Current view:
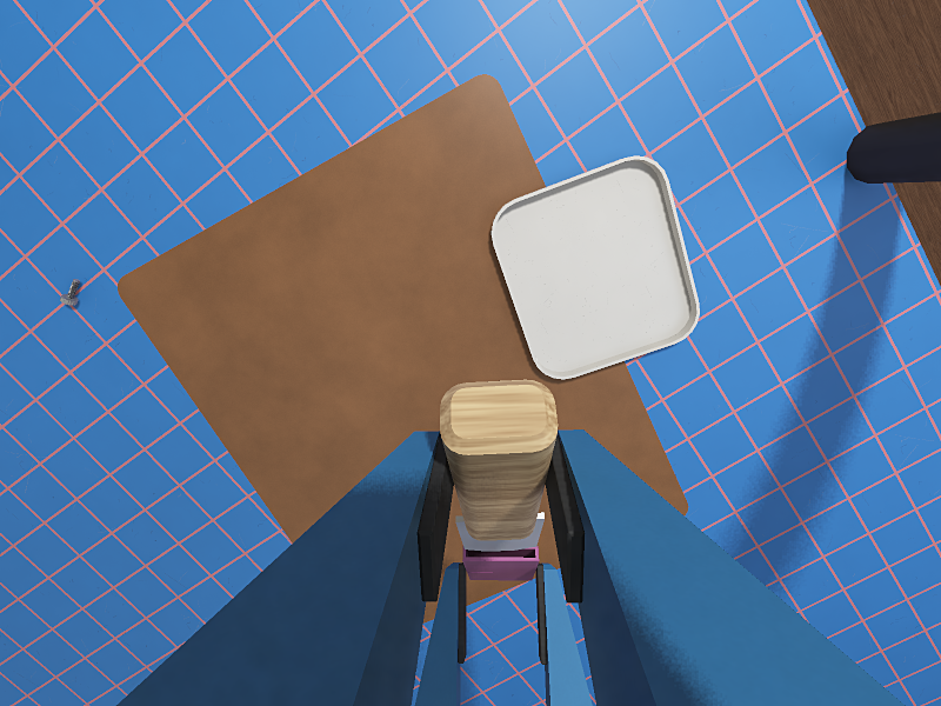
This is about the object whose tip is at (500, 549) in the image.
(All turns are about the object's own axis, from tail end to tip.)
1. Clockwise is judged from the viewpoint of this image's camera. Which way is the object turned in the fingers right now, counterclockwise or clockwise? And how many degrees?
2.3° counterclockwise
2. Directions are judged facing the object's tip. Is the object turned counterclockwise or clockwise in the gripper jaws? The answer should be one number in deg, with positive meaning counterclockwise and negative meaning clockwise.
-2.3
